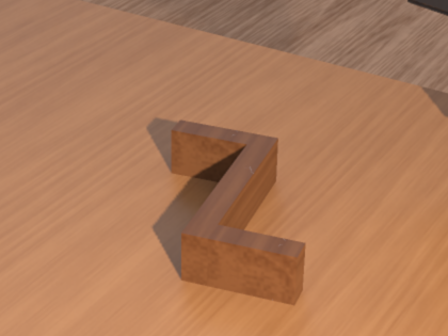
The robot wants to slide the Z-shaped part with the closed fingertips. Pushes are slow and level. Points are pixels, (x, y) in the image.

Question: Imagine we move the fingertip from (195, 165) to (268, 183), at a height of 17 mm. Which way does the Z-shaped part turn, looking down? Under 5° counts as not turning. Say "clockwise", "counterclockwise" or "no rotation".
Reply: clockwise

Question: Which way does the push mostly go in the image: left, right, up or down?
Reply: right
